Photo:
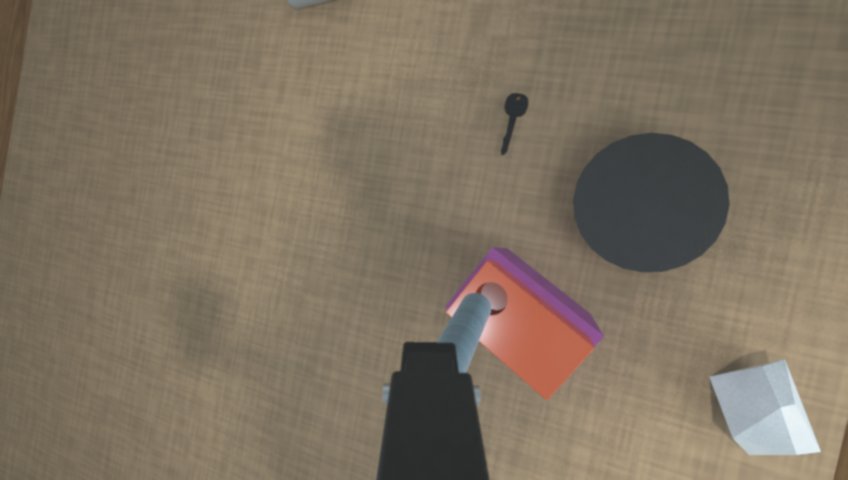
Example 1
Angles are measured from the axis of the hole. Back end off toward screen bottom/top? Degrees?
Toward screen bottom, 15.5°

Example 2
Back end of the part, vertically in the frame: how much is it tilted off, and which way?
15.5°, down

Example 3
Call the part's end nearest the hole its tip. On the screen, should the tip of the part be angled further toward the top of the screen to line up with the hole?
No

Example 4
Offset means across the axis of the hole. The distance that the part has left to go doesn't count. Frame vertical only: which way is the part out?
Toward the bottom

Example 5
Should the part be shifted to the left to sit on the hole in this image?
No

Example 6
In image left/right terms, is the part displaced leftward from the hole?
Yes

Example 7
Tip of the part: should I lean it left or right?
Left.

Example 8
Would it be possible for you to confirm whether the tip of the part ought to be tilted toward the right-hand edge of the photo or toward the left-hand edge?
It ought to be tilted toward the left-hand edge.
